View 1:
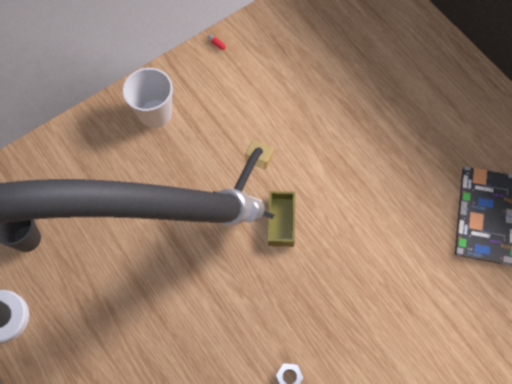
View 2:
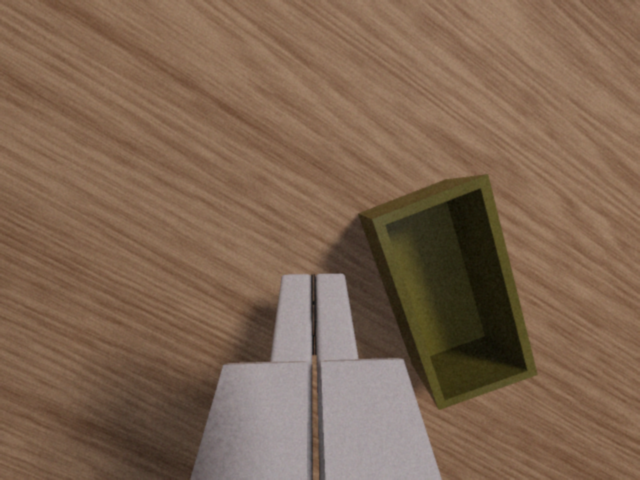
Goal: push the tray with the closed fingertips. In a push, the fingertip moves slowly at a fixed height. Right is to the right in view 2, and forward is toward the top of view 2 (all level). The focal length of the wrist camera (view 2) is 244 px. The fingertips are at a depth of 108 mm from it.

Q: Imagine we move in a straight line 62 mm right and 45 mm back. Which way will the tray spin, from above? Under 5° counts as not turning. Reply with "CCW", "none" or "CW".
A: CCW

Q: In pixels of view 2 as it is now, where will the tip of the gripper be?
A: [441, 377]

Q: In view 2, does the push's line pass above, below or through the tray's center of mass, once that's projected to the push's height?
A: Below it
